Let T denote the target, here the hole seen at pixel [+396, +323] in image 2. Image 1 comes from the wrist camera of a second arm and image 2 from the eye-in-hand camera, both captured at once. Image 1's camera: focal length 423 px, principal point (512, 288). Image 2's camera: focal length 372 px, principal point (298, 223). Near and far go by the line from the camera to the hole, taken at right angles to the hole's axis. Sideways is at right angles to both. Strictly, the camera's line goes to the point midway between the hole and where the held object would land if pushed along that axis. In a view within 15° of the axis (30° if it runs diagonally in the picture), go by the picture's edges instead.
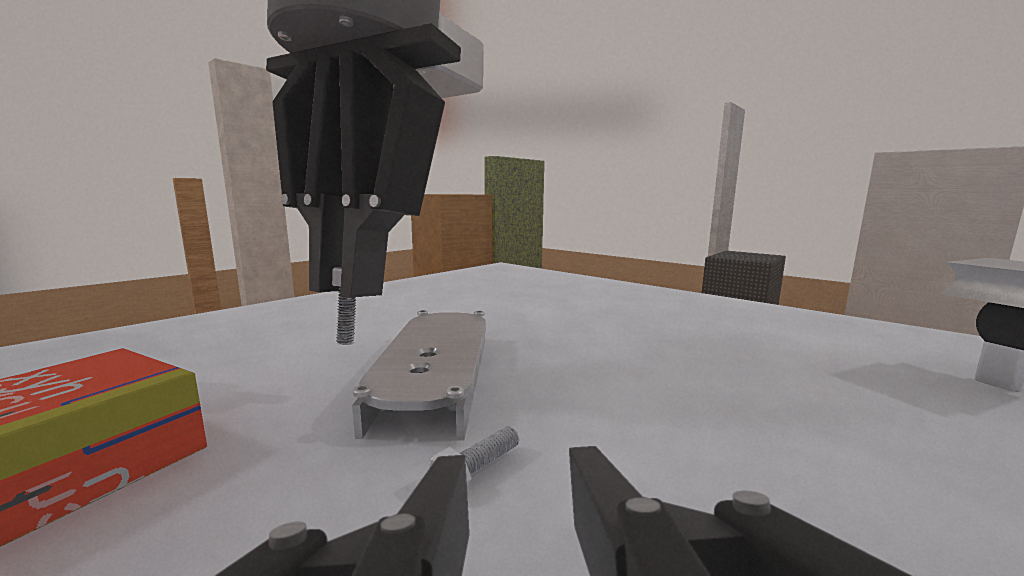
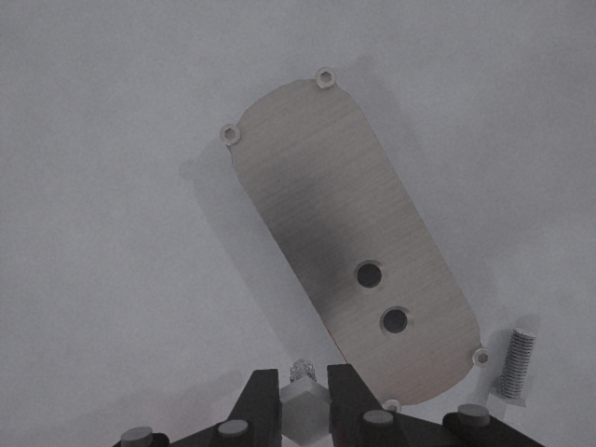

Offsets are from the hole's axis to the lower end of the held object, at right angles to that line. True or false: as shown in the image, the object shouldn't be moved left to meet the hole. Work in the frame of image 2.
True
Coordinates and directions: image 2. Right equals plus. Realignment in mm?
34.8 mm
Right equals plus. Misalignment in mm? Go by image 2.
-34.8 mm
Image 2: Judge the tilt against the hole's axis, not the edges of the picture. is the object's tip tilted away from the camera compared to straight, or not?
yes
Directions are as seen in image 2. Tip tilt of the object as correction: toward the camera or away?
As correction, the tip should be tilted 8.4° toward the camera.
